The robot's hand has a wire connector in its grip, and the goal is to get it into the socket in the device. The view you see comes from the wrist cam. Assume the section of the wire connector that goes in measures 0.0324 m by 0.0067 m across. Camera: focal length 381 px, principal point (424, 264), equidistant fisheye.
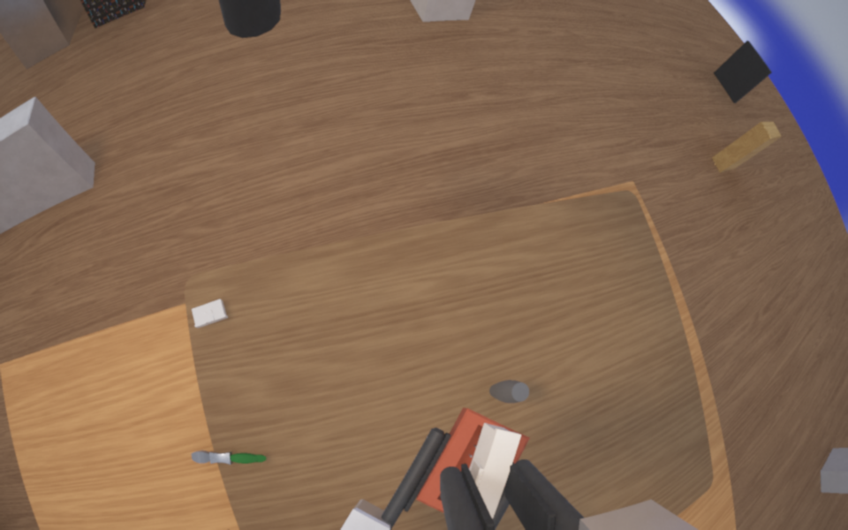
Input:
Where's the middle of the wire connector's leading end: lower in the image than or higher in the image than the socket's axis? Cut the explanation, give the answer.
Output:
higher
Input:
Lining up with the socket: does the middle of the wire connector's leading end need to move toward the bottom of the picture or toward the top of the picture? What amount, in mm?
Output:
1.6 mm down
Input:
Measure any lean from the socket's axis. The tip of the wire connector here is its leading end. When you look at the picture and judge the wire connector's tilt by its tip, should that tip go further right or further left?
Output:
The tip should go further right.
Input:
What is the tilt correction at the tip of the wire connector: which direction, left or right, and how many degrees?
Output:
Right, 3°
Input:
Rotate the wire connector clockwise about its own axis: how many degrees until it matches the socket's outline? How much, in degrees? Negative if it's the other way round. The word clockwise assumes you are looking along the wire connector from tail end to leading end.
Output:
11
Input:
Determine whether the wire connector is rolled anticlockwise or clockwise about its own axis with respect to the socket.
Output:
anticlockwise
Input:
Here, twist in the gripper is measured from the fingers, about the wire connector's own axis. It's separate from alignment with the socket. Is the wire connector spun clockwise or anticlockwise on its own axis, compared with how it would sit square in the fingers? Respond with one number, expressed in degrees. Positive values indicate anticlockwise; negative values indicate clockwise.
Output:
-19
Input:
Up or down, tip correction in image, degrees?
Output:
Down 6°
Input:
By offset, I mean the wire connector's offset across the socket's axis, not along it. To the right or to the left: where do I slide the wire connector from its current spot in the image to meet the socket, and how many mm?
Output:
To the left, 2.0 mm
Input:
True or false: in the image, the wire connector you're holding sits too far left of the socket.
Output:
False
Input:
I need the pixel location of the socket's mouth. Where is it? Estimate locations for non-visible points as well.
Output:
(466, 466)
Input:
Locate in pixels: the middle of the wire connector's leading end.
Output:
(478, 471)
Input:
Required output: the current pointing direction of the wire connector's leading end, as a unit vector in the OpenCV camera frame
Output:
[-0.05, 0.26, 0.96]
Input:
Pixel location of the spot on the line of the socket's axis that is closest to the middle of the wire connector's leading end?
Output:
(472, 476)
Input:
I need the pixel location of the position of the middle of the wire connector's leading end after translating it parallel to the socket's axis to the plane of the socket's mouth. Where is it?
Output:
(471, 462)
